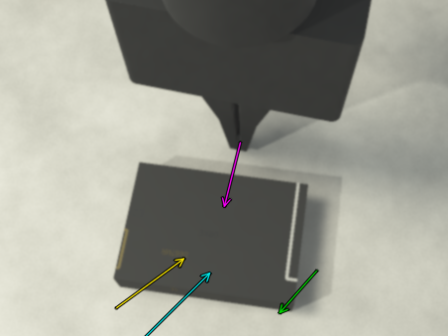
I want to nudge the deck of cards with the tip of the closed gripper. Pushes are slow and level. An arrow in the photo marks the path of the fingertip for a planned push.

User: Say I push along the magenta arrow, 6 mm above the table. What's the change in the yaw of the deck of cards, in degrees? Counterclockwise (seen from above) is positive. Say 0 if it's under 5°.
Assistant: 0
